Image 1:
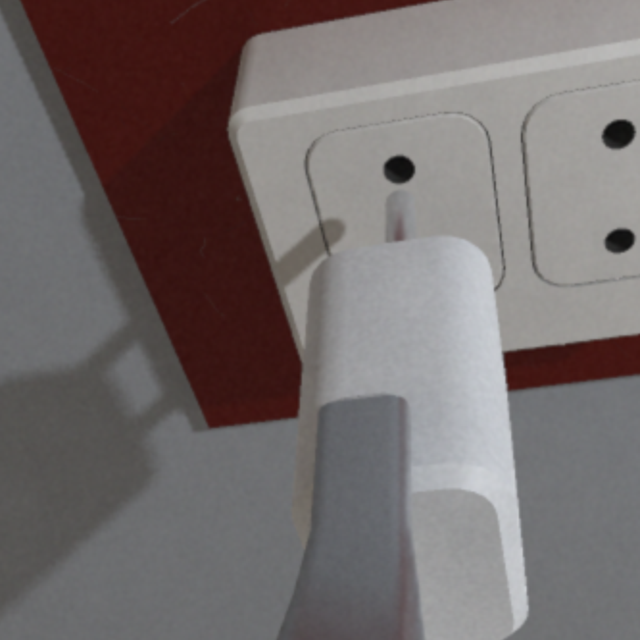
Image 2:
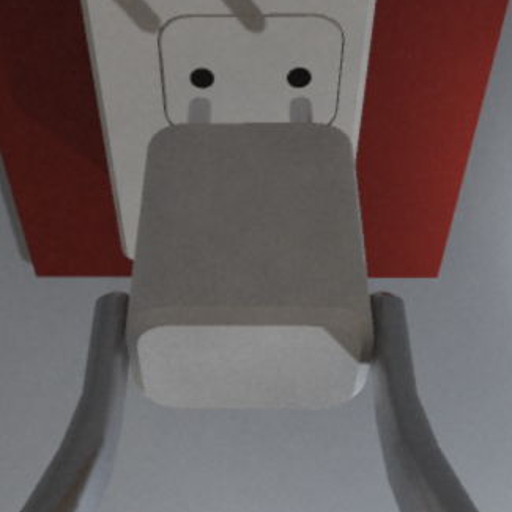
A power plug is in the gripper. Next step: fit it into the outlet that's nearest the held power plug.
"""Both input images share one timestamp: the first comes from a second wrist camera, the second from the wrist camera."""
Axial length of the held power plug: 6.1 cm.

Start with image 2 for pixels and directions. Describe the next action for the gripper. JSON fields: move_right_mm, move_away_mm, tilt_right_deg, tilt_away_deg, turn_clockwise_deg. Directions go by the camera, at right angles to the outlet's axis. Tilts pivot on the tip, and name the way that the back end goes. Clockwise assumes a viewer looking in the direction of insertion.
{"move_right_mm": 0.0, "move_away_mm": -0.2, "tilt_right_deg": 0, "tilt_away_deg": 0, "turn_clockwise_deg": 0}
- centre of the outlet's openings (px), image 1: (409, 222)
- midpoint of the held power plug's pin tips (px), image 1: (410, 253)
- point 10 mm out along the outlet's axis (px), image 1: (409, 261)
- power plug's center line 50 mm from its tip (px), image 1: (415, 504)
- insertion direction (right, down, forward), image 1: [0.02, -0.77, 0.64]
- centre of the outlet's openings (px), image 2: (250, 78)
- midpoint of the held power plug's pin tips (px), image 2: (250, 104)
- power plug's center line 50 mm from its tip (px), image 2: (249, 308)
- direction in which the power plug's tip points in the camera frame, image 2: [0.02, -0.77, 0.64]
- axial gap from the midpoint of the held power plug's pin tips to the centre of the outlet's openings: 8.1 mm
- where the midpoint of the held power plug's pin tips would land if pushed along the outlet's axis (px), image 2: (250, 78)
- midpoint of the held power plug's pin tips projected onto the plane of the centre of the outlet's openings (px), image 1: (410, 222)
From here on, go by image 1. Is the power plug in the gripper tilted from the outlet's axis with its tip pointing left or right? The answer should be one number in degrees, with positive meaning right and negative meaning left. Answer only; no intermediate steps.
0
